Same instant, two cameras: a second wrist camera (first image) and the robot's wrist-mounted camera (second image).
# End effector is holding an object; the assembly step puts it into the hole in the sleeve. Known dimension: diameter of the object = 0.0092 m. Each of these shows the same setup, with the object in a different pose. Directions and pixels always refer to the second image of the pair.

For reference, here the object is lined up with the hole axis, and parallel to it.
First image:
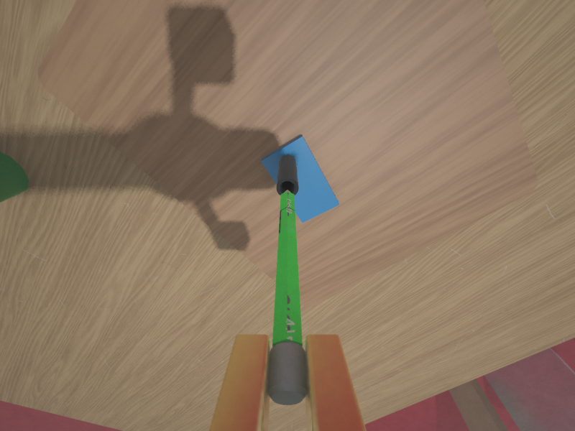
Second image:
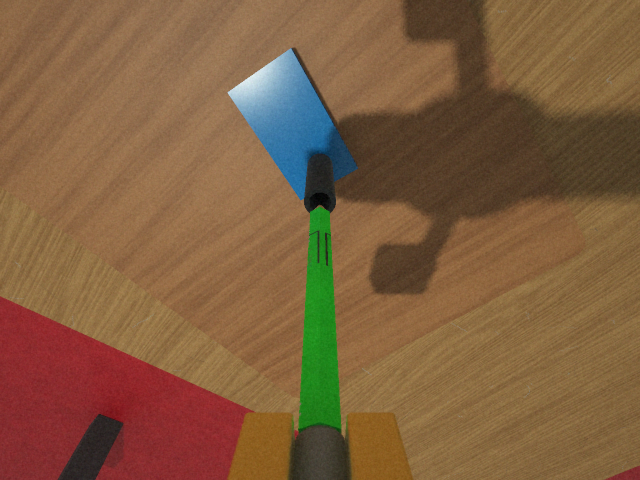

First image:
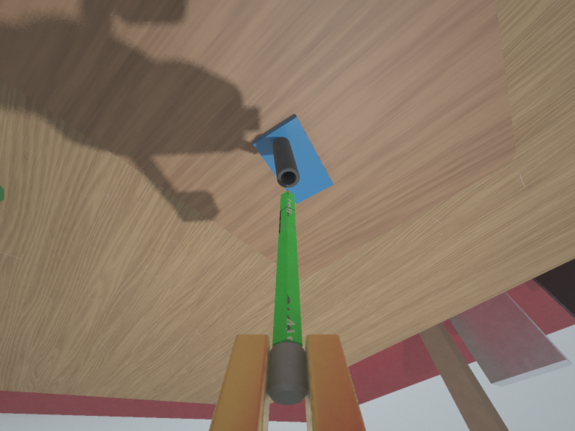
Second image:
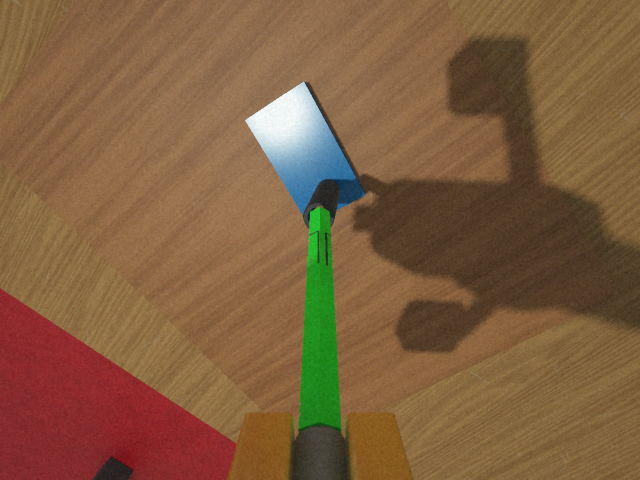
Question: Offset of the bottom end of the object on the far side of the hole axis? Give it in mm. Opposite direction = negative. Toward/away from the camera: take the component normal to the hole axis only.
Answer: -6.7

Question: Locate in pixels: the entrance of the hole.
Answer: [318, 217]
